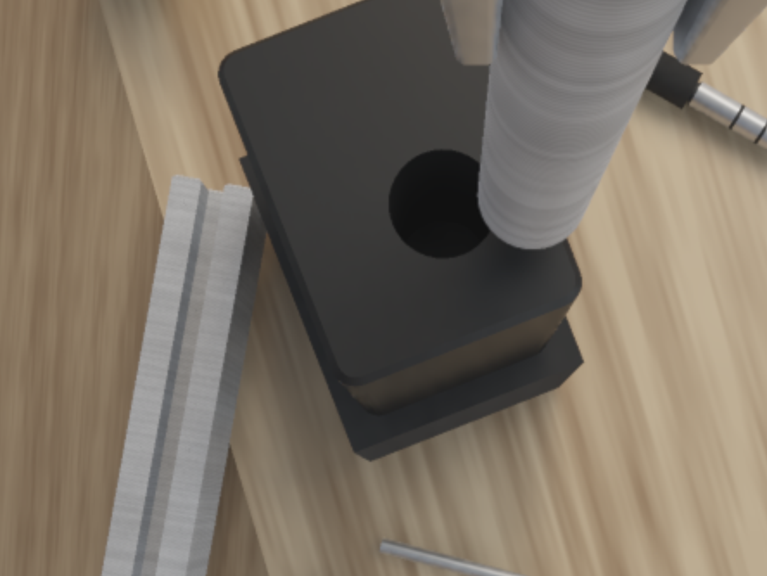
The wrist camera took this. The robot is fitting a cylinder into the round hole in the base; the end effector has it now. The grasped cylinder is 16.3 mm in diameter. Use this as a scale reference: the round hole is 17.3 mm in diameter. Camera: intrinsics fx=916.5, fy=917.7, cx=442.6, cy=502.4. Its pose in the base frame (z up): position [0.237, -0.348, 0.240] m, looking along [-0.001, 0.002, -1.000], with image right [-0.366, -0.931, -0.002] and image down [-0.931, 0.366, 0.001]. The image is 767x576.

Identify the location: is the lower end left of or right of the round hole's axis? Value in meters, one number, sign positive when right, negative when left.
0.0134

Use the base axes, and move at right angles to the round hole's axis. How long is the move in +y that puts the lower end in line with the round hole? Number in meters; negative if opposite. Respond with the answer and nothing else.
0.0119

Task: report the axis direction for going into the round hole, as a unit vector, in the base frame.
[0.00, 0.00, -1.00]

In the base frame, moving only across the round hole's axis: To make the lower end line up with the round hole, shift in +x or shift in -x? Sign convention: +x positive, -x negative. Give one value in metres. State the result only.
0.0063

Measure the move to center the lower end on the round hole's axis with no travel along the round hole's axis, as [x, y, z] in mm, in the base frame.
[6.3, 11.9, 0.0]
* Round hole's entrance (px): x=442, y=203
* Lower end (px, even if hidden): x=531, y=198
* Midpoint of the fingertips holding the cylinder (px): x=584, y=10
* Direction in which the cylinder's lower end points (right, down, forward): [0.01, 0.00, 1.00]
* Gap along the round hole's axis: 0.0071 m
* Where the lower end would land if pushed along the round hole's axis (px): x=527, y=213
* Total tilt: 0°
